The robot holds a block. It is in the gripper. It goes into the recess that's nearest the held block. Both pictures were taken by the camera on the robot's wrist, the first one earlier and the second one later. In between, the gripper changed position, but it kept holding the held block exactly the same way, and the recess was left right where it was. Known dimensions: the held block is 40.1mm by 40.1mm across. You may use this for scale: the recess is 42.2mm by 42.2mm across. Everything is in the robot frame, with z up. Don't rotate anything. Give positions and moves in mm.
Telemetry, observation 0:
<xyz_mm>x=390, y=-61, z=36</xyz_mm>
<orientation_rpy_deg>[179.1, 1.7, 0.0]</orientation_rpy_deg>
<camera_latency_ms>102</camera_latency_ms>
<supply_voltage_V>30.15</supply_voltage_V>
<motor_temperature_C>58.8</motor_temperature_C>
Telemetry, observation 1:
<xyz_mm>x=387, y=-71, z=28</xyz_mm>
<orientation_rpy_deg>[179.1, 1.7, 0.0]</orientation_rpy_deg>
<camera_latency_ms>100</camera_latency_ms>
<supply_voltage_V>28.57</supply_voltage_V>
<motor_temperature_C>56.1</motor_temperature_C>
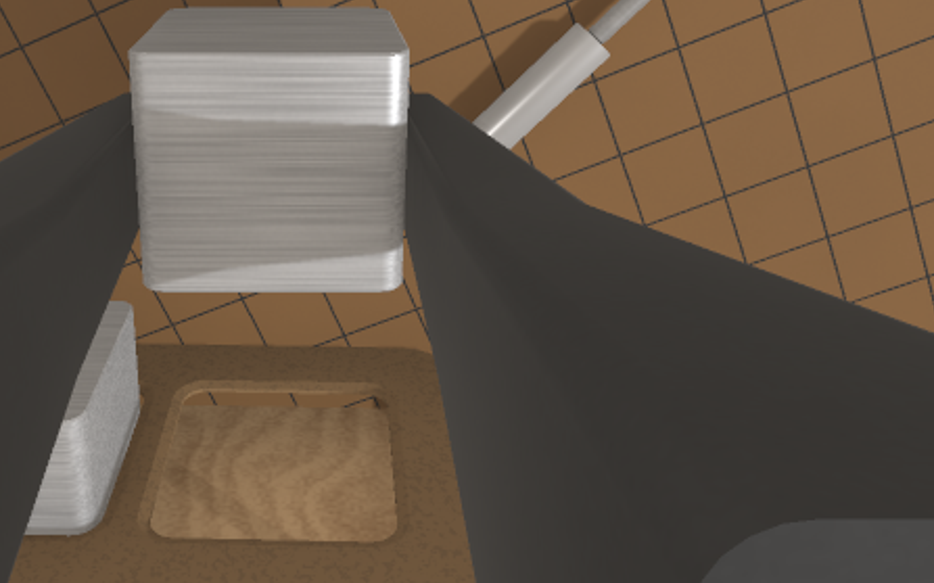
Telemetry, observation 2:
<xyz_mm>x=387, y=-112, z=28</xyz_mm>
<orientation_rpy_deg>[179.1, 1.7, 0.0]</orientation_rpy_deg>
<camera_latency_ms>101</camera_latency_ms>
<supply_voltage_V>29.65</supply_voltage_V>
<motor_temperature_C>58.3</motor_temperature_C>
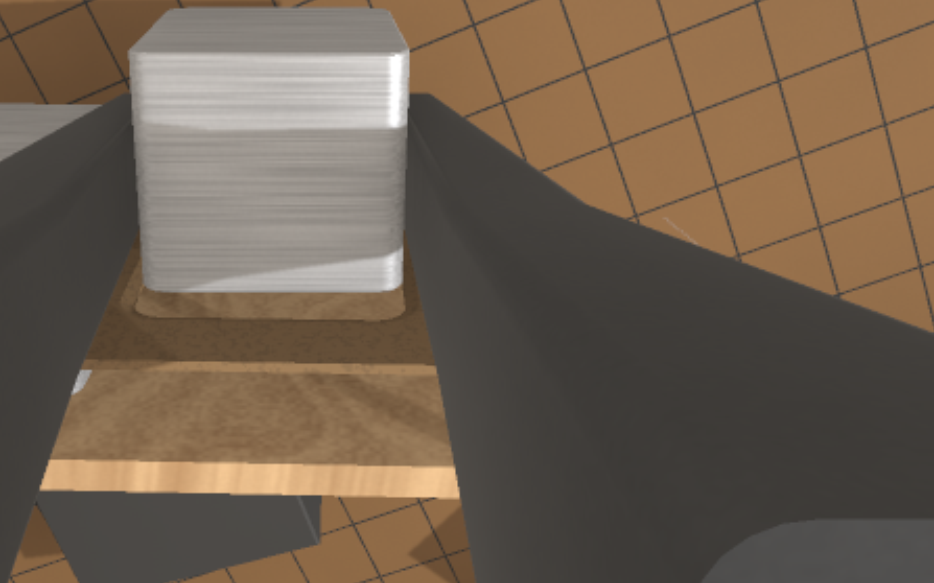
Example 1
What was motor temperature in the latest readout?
58.3 C

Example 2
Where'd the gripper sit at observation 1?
x=387, y=-71, z=28
